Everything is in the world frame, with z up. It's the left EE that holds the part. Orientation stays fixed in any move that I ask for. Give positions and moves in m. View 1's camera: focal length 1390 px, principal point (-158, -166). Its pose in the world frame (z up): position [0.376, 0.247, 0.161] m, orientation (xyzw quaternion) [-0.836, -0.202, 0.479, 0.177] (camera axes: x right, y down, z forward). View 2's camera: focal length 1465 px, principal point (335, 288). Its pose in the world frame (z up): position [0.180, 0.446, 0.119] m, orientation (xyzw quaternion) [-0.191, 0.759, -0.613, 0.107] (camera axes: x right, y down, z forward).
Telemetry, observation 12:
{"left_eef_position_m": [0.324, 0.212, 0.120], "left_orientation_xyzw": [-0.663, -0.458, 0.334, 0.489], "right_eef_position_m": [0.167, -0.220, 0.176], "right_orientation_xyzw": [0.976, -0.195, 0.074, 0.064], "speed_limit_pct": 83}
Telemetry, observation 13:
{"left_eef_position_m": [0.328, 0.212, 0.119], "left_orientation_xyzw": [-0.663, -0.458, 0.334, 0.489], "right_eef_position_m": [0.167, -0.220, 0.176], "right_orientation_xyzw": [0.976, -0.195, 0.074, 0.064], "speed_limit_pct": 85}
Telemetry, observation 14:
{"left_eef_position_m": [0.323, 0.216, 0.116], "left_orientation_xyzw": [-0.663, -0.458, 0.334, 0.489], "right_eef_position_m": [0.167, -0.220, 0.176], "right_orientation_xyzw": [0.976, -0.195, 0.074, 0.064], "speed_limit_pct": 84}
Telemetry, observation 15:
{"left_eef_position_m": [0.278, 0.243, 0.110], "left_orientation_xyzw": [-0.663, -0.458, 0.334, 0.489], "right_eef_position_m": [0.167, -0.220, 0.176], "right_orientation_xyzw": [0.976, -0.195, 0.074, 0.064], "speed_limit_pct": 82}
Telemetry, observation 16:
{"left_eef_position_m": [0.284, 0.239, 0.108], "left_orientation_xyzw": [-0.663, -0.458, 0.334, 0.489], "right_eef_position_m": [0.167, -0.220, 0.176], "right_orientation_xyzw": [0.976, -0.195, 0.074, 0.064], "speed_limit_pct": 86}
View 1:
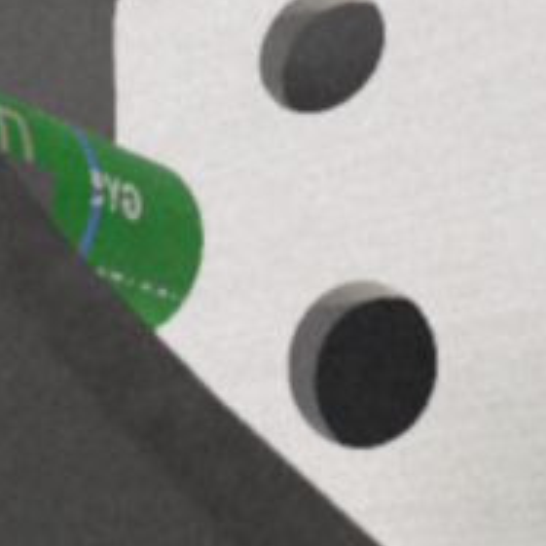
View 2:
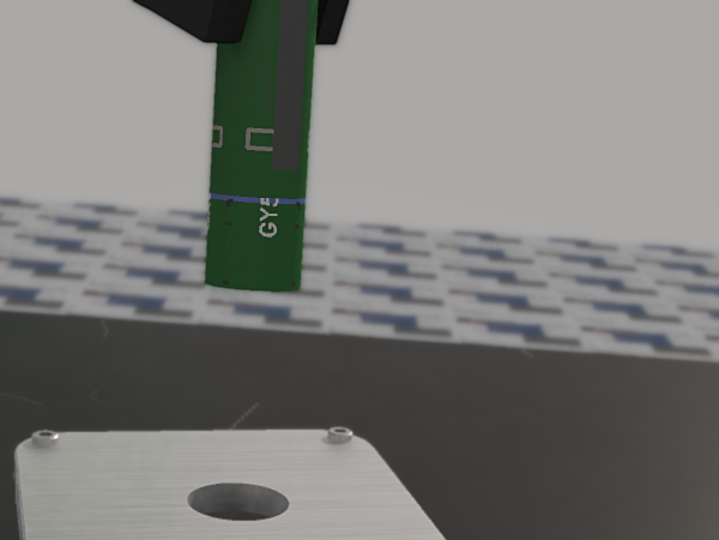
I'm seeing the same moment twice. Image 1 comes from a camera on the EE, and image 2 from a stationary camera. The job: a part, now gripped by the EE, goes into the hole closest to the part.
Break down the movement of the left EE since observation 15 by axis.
[0.006, -0.004, -0.002]

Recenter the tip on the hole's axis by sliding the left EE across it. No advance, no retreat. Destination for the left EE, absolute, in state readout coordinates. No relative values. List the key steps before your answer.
Now at [0.284, 0.239, 0.108]
Move by [0.000, 0.001, 0.000]
x: 0.284 + 0.000 = 0.284
y: 0.239 + 0.001 = 0.240
z: 0.108 + 0.000 = 0.108
Answer: [0.284, 0.240, 0.108]

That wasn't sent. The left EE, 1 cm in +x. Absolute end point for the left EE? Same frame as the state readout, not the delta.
[0.294, 0.239, 0.108]
